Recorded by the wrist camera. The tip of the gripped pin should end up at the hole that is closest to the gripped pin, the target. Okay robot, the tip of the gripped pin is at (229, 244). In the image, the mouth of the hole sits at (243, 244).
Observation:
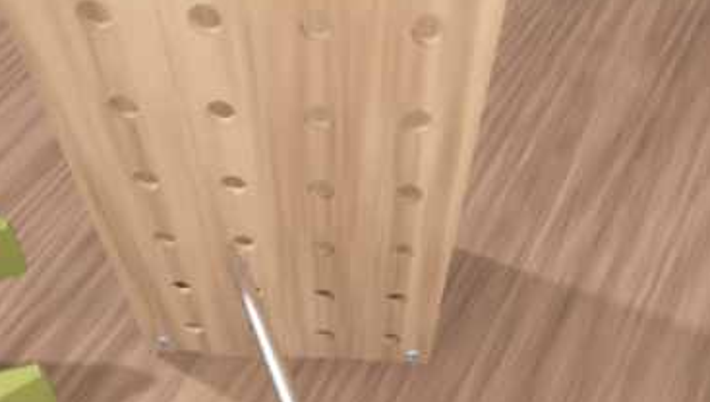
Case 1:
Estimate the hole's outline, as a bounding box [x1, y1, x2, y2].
[231, 236, 255, 252]
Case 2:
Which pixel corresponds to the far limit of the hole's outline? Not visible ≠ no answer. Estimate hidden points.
(242, 252)
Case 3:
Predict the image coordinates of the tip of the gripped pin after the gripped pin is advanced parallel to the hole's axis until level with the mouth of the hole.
(231, 230)
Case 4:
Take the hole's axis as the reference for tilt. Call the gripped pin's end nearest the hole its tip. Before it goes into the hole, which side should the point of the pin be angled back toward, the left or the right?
It should be angled back toward the right.
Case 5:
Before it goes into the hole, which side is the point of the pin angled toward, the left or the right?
It's angled toward the left.
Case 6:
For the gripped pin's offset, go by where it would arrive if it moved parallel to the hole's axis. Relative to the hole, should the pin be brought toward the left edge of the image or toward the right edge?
It should be brought toward the right edge.
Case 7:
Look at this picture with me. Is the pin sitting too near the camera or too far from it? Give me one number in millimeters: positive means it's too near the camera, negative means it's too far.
+4.0 mm
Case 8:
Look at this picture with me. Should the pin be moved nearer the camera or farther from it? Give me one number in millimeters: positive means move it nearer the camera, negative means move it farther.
-4.0 mm
